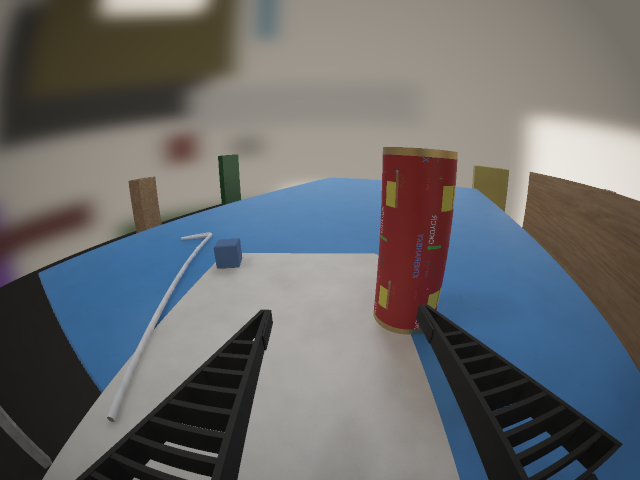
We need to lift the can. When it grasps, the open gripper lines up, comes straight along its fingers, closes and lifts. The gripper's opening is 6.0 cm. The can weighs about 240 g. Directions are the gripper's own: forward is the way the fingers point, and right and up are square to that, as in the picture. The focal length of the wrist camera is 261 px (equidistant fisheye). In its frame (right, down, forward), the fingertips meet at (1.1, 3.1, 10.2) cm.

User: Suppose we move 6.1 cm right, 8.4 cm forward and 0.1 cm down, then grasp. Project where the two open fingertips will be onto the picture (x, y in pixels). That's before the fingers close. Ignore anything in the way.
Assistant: (378, 245) and (453, 243)

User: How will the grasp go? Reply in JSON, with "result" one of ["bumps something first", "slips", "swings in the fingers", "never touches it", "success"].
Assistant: {"result": "success"}
